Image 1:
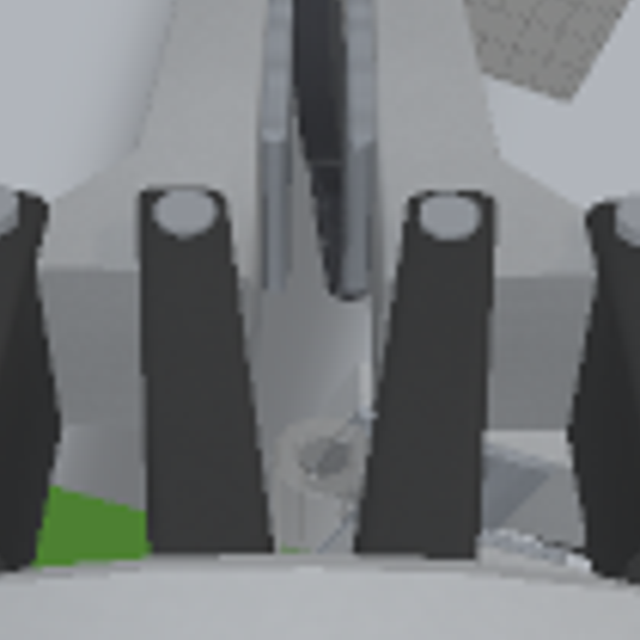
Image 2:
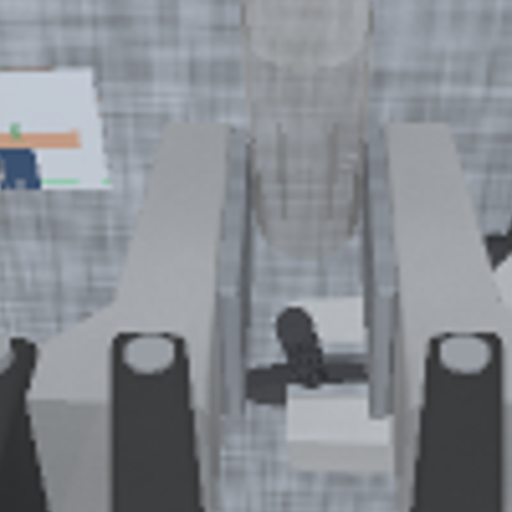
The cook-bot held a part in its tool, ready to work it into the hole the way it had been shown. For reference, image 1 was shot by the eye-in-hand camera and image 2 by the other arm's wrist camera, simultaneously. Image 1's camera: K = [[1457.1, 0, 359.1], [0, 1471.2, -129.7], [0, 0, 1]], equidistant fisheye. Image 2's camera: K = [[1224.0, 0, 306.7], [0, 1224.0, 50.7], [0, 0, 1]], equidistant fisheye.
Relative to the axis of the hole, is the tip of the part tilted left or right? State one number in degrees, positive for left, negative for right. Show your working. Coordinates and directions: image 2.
Tip at (293, 324)
30 mm back along its center line: (311, 374)
If it were straight, that would be at (295, 392)
The difference has a component of 16.5 px right
At about 5.8 px/mm, that's 16.5 / 5.8 = 2.8 mm
Its tail end leans asin(2.8 / 30) = 5° that way, so its tip points left
Final answer: 5

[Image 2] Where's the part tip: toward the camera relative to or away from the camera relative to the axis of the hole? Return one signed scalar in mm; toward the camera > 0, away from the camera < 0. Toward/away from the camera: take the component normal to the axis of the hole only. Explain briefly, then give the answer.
Image 2: tip at (293, 324), hole at (307, 213)
Image 1: tip at (350, 283), hole at (324, 454)
Let g be the gap along the axis, d the offset away from image 2's camera, and s the offset to the right in image 2
s ≈ -2.0 mm
In image 2 it looks 16.9 mm out along the axis: 0.48 g - 0.88 d - 0.01 s = 16.9
In image 1 it looks 20.3 mm out along the axis: 0.62 g - 0.79 s = 20.3
Solving: g = 30.2 mm, d = -2.7 mm
Final answer: 2.7

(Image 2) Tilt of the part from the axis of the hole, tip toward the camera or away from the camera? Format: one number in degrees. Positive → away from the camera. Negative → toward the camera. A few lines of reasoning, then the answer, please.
Tip at (293, 324)
30 mm back along its center line: (311, 374)
If it were straight, that would be at (295, 392)
The difference has a component of 17.3 px away from the camera
At about 5.36 px/mm, that's 17.3 / 5.36 = 3.2 mm
Its tail end leans asin(3.2 / 30) = 6° that way, so its tip points toward the camera
Final answer: -6

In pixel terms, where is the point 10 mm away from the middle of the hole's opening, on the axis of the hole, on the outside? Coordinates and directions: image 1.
(325, 405)

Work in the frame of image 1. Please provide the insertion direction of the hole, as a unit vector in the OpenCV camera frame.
[-0.03, 0.87, 0.49]

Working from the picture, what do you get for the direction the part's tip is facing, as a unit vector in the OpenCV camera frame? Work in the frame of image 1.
[0.08, 0.82, 0.57]

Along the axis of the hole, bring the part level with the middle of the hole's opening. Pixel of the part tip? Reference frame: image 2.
(291, 232)

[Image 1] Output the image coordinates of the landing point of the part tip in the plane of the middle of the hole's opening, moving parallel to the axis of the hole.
(345, 442)

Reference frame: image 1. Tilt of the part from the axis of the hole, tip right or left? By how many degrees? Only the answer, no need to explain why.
right, 6°

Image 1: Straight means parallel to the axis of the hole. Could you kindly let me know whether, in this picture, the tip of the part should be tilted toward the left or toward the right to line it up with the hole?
The tip should be tilted toward the left.

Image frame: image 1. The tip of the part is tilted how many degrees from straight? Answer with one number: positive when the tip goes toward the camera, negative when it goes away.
-6°
